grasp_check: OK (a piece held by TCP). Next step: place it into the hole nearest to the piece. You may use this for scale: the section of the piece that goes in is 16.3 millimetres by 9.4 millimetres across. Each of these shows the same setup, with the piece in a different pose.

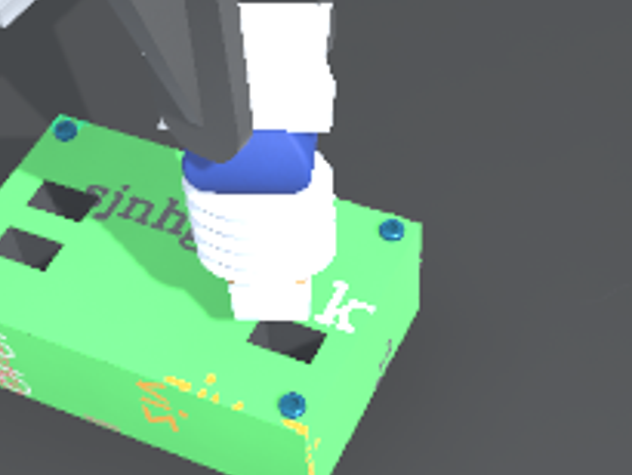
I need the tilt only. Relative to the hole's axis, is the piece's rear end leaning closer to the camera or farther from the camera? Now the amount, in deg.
0°
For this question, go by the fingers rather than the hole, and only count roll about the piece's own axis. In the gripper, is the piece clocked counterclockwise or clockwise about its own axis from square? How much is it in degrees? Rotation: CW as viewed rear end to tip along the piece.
counterclockwise, 28°
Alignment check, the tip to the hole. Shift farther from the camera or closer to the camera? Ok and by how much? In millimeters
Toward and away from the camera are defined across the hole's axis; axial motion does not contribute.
closer, 1.2 mm
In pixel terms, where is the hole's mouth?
[286, 337]

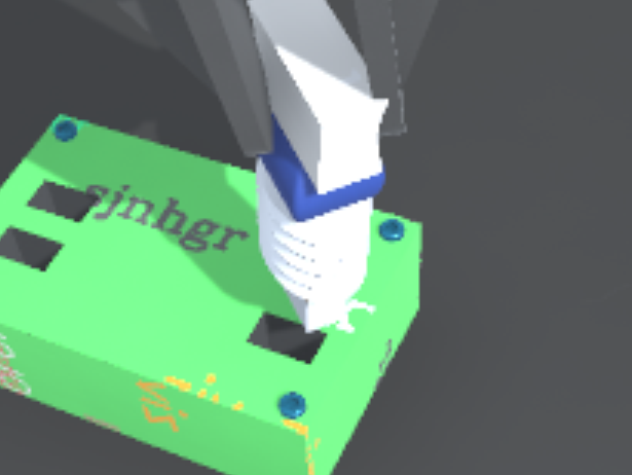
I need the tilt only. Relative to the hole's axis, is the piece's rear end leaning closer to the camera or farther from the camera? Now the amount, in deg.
closer, 5°
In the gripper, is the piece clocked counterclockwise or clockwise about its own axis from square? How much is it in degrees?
counterclockwise, 22°
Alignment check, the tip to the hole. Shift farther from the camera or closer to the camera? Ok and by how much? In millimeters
closer, 3.2 mm
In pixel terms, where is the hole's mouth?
[286, 337]

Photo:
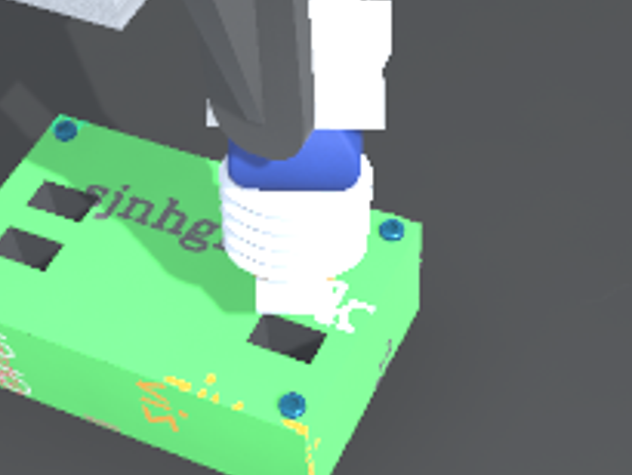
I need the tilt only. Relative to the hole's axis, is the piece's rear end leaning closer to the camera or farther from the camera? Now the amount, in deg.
closer, 3°
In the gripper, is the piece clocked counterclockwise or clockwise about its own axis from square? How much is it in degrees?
counterclockwise, 25°
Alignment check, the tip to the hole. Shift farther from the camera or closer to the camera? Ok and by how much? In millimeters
farther, 0.5 mm
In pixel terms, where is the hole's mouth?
[286, 337]

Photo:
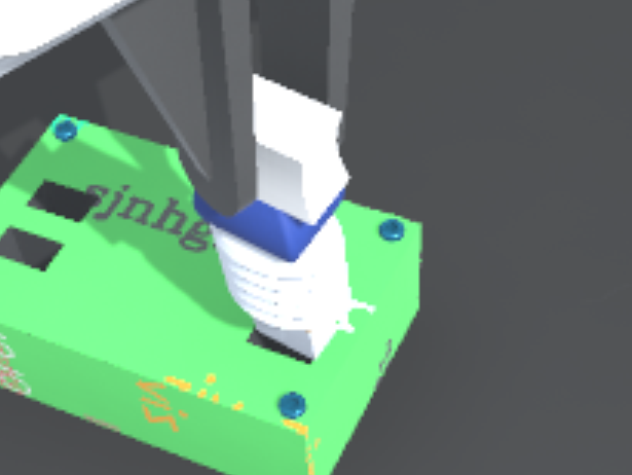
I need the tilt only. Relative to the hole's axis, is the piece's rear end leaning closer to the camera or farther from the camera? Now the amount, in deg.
closer, 5°
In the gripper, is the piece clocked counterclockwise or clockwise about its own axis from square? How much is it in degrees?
counterclockwise, 14°
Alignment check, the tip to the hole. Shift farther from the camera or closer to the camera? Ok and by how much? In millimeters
closer, 0.9 mm
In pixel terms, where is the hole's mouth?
[286, 337]

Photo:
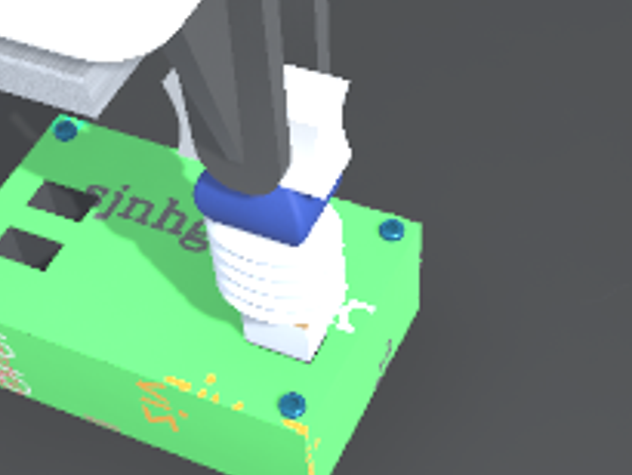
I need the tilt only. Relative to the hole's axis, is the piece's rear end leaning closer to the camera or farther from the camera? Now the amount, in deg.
0°
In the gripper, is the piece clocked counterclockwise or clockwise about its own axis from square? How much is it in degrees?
0°
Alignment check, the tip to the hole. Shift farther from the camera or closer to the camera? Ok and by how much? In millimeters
0.0 mm
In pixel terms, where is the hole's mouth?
[286, 337]

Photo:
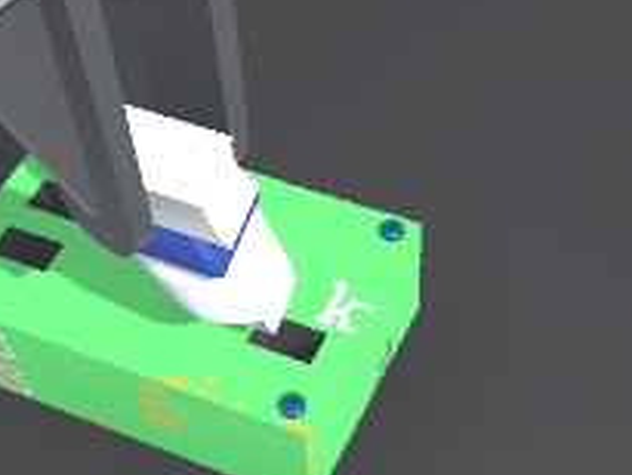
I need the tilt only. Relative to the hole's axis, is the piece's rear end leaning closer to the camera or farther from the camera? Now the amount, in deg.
closer, 17°
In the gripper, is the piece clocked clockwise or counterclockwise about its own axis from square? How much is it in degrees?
counterclockwise, 14°
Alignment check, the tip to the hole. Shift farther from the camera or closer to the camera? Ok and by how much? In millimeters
farther, 0.1 mm
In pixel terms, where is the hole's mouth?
[286, 337]
